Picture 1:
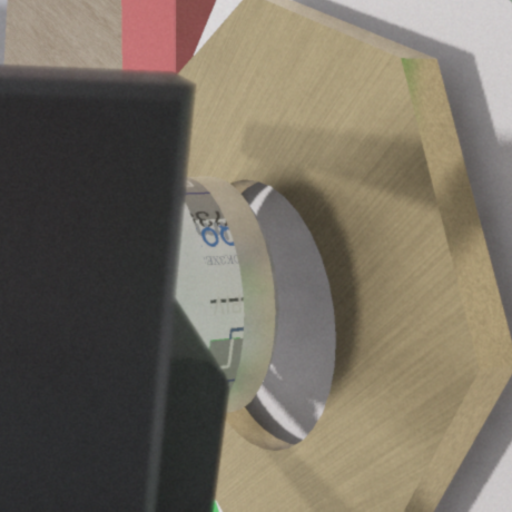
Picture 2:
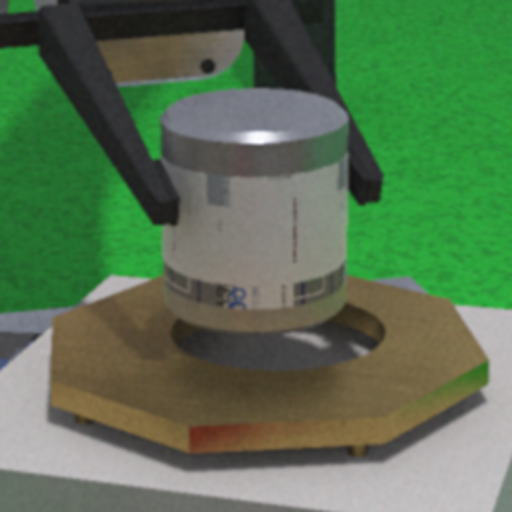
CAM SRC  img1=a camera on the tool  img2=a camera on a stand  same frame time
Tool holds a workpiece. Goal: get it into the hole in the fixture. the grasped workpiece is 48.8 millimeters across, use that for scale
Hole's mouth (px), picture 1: [246, 313]
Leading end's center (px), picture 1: [219, 292]
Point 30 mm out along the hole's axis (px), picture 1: [118, 326]
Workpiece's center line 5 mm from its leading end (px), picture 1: [197, 294]
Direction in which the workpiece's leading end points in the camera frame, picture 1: [0.96, -0.05, 0.27]
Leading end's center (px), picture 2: [254, 303]
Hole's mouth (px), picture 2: [277, 330]
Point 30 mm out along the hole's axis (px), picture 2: [276, 224]
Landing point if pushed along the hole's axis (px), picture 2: [255, 331]
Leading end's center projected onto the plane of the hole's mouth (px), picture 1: [252, 289]
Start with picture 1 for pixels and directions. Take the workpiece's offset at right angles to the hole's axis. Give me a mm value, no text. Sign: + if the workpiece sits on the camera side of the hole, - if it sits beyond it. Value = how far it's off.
3.6
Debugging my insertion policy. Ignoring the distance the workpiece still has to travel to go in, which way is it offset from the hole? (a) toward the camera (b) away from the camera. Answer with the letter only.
a
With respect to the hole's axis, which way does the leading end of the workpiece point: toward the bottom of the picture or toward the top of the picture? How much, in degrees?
1 degree down
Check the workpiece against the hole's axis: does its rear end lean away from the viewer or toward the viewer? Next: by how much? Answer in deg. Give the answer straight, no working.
2 degrees away
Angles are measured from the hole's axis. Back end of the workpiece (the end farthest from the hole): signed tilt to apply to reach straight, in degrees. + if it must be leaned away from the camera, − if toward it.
-2°
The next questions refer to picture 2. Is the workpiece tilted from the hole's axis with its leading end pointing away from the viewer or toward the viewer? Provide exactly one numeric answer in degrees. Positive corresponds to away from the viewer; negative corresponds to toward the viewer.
+2
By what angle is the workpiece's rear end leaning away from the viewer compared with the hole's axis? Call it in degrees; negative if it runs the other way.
-2
